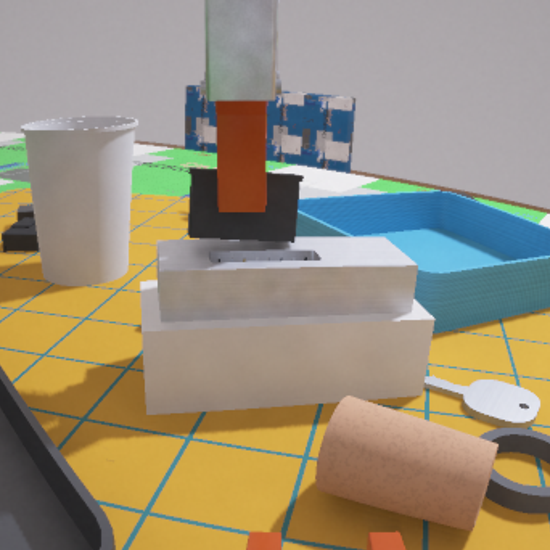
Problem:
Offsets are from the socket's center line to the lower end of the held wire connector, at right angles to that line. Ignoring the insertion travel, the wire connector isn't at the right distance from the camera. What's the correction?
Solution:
Bring it closer to the camera.
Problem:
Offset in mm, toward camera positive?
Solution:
-12.1 mm
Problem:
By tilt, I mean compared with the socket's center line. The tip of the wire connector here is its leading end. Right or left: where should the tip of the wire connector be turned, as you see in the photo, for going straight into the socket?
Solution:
right
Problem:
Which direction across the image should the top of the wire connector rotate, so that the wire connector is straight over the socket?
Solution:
Left
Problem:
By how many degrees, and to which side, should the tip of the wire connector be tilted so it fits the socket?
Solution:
2° to the right
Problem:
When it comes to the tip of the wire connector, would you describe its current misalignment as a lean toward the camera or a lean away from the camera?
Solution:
Toward
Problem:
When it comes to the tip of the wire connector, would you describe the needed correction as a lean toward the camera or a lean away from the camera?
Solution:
Away
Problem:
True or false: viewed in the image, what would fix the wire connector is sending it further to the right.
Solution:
True
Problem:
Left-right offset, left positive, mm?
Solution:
8.2 mm
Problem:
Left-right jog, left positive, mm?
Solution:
-8.2 mm
